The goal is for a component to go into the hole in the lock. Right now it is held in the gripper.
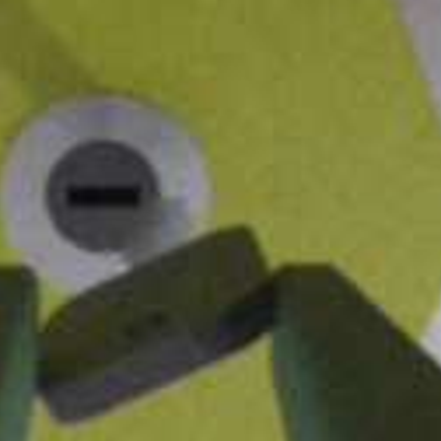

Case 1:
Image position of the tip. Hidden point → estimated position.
(154, 213)

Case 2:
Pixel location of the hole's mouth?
(103, 197)

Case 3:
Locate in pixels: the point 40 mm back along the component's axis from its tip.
(155, 345)

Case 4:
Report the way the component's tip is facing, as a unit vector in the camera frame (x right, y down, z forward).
[0.03, -0.15, 0.99]

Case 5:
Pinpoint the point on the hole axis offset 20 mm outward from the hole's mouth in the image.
(96, 245)

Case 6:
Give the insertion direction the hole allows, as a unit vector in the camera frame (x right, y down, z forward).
[0.03, -0.15, 0.99]

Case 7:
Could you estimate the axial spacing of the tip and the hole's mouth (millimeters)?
9.9 mm

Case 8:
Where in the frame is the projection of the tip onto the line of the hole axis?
(99, 219)

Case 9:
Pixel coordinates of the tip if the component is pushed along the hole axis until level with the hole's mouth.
(153, 191)

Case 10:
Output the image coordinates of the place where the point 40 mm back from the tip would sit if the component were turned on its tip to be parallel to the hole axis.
(155, 345)

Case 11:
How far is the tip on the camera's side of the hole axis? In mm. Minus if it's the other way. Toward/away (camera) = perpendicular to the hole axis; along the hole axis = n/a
+1.2

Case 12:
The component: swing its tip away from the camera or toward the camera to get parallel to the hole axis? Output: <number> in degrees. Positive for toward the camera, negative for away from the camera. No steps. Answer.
0.0

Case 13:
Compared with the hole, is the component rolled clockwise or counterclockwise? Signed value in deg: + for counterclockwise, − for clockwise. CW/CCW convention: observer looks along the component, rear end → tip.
+25.1

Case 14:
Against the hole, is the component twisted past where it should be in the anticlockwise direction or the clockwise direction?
anticlockwise

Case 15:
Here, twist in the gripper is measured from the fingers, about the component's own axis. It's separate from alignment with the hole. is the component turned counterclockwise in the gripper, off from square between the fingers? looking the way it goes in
yes

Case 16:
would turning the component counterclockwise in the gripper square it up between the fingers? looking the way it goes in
no
